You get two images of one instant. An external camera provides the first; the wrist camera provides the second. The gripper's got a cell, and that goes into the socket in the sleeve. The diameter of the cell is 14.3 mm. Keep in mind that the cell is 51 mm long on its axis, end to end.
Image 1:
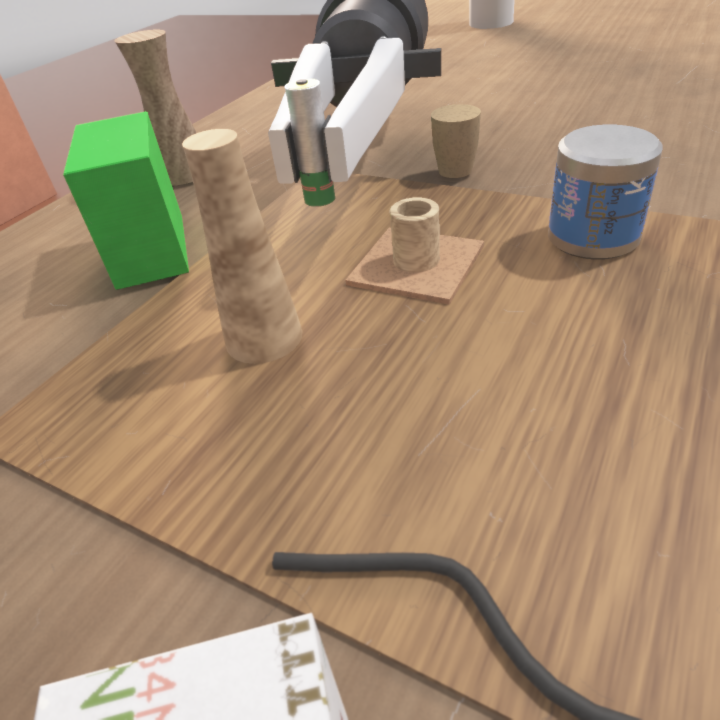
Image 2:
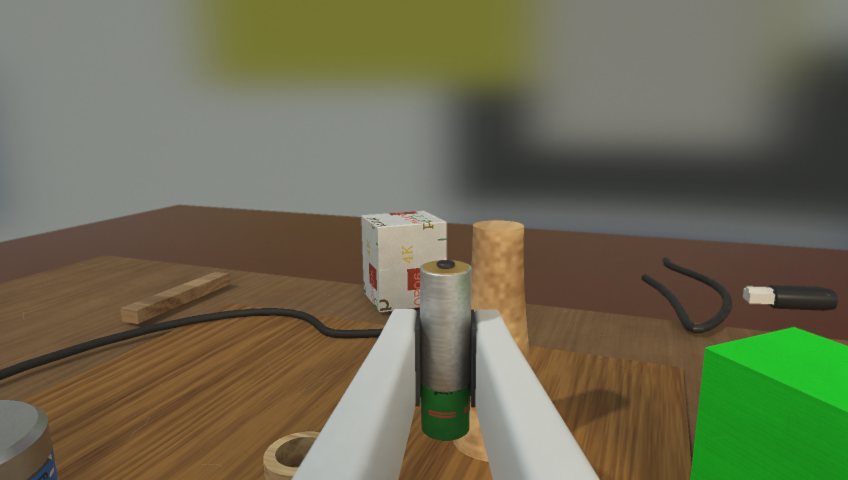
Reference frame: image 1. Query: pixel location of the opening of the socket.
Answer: (414, 208)

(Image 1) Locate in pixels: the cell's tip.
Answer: (320, 200)

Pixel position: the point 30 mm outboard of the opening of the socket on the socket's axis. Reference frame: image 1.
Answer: (411, 143)

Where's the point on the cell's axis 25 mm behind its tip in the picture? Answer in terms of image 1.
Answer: (311, 145)

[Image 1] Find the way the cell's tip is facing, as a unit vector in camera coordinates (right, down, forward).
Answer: [0.10, 0.76, 0.64]

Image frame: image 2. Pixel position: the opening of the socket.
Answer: (302, 451)

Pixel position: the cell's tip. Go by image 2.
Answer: (445, 427)

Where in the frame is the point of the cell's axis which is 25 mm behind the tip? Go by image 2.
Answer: (445, 350)

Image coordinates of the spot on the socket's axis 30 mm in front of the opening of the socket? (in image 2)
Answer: (296, 357)

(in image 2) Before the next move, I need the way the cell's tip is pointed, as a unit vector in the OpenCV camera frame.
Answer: [0.01, 0.97, 0.25]

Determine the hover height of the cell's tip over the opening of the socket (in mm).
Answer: 6.6

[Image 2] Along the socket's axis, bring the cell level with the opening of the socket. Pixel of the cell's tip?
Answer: (445, 447)

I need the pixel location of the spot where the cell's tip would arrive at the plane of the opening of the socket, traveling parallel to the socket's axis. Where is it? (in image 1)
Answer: (322, 213)

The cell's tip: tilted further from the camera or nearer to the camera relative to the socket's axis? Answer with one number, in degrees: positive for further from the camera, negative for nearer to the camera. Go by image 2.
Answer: 1

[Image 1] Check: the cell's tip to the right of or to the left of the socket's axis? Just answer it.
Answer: Left

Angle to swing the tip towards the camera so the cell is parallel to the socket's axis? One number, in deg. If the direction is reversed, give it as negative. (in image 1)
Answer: -1
